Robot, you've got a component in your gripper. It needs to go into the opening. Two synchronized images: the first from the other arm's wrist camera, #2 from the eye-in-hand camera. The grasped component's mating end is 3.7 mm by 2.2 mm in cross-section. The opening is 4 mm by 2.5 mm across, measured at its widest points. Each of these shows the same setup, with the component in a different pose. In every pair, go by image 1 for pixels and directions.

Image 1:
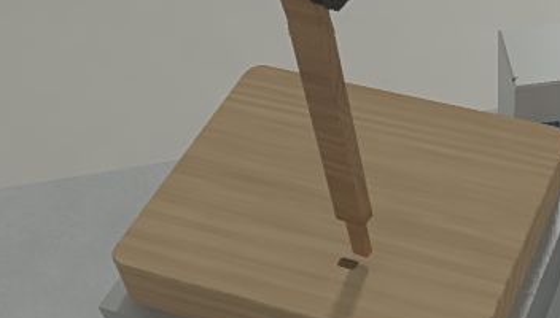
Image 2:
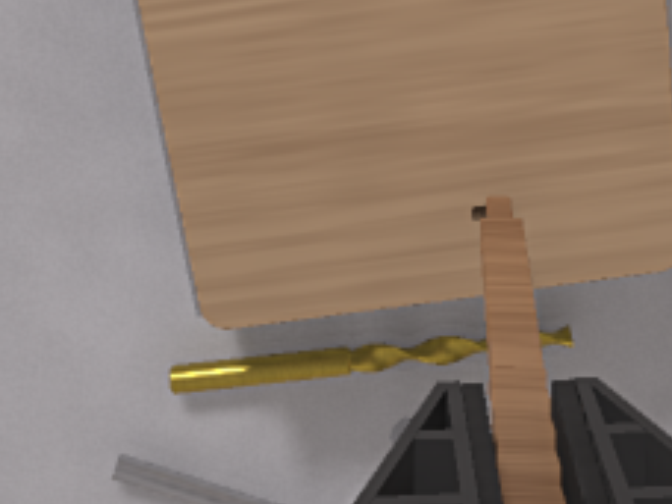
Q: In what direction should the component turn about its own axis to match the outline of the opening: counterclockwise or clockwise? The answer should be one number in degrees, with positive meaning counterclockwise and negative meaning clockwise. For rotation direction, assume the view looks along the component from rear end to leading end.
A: +8

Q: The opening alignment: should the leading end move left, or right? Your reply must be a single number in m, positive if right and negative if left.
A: -0.003

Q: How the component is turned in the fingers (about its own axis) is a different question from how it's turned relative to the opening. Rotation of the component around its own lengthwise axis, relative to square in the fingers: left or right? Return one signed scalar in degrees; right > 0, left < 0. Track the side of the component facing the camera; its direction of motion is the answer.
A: -2

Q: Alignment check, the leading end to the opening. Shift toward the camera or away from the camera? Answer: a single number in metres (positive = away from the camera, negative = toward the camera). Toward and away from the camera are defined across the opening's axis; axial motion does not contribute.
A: -0.001

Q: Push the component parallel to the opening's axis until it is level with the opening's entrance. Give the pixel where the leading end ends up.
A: x=363, y=257

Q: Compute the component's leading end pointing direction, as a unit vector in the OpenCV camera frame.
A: [0.10, 0.62, 0.78]

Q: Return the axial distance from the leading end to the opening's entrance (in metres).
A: 0.002 m

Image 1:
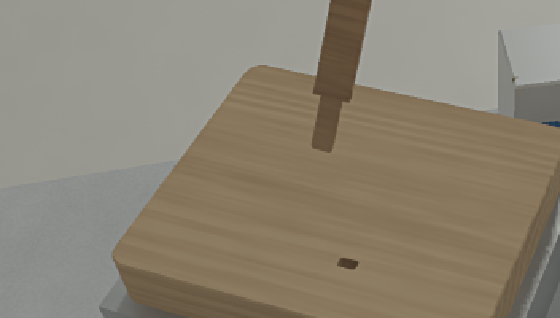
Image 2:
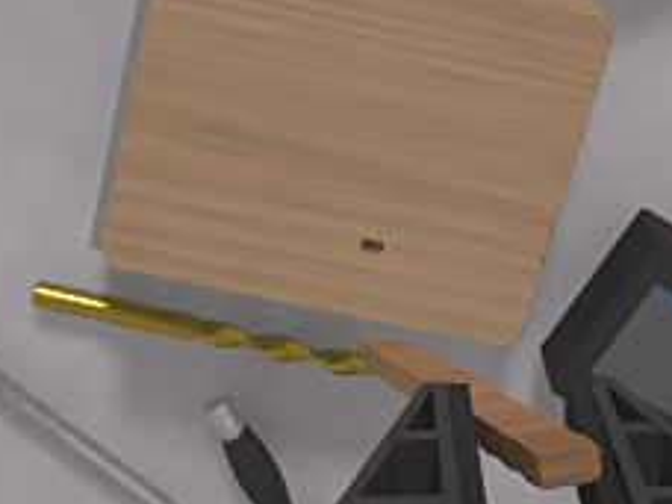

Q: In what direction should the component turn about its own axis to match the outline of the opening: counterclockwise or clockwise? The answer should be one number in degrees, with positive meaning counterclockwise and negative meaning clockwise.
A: -15

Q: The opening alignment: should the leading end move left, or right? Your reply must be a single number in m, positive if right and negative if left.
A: +0.001

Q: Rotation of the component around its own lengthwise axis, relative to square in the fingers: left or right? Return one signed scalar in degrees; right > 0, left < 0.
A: +3

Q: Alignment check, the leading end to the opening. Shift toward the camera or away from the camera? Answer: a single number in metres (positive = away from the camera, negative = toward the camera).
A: +0.001

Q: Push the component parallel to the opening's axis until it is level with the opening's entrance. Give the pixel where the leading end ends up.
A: x=343, y=268

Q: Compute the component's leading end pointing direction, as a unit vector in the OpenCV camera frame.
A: [-0.25, 0.81, 0.54]

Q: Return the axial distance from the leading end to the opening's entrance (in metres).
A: 0.031 m

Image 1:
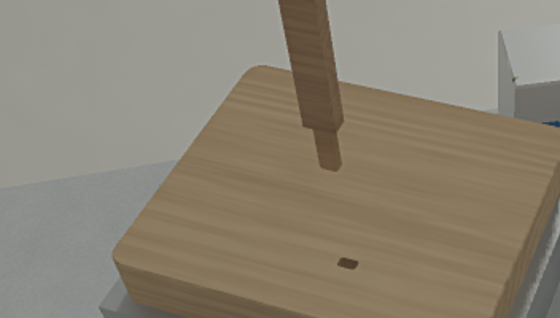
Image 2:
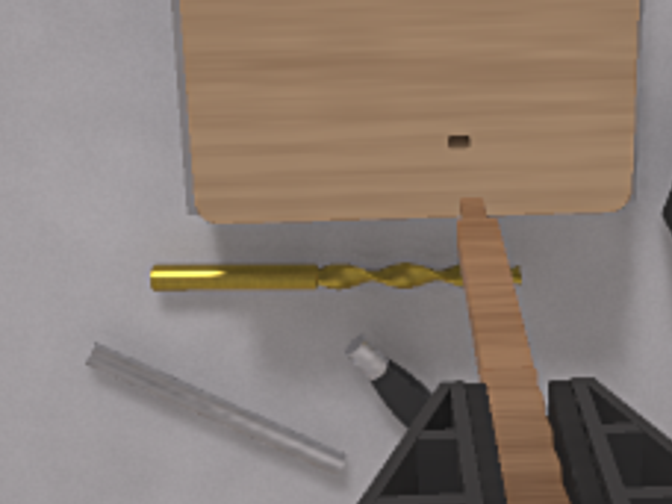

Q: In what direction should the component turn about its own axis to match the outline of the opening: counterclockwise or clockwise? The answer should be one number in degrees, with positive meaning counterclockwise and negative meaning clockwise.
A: 0

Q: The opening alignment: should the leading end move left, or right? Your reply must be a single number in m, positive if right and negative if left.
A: 0.000

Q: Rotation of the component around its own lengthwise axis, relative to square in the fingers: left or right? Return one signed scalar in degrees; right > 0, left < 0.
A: 0

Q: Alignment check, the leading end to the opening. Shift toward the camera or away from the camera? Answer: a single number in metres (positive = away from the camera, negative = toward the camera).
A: 0.000

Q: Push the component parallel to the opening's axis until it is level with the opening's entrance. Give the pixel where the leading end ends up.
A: x=347, y=263

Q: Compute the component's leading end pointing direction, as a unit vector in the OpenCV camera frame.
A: [0.04, 0.60, 0.80]

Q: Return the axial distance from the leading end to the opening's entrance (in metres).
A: 0.026 m

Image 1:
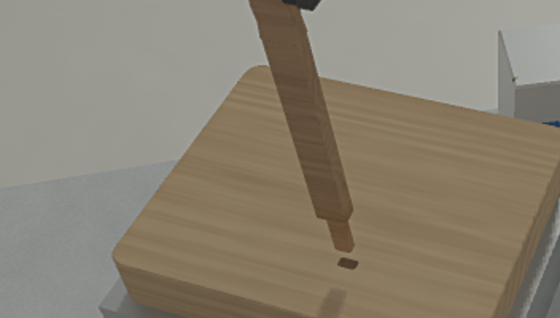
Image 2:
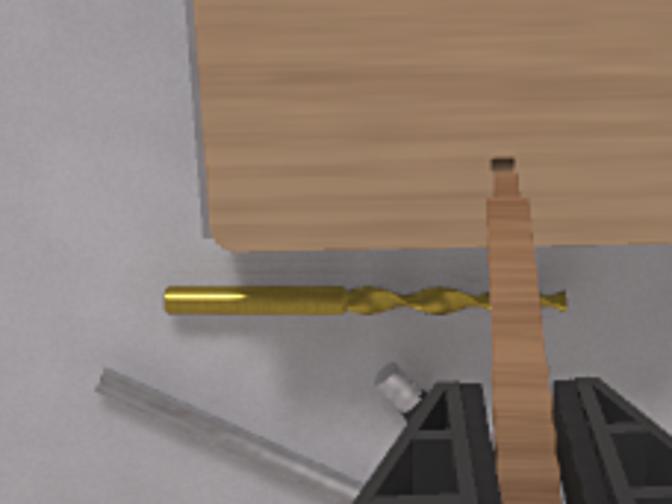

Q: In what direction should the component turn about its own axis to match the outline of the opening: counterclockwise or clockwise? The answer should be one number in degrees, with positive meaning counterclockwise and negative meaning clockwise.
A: 0

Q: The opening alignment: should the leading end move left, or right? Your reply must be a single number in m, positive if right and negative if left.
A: 0.000

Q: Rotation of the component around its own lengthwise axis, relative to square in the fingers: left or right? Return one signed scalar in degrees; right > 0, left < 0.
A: 0

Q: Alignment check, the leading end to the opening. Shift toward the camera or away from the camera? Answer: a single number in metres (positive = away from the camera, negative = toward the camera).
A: 0.000

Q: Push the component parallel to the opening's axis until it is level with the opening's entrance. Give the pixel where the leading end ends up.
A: x=347, y=263

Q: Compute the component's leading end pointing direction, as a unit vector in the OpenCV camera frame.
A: [0.11, 0.57, 0.81]

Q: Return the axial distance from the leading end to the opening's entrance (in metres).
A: 0.005 m
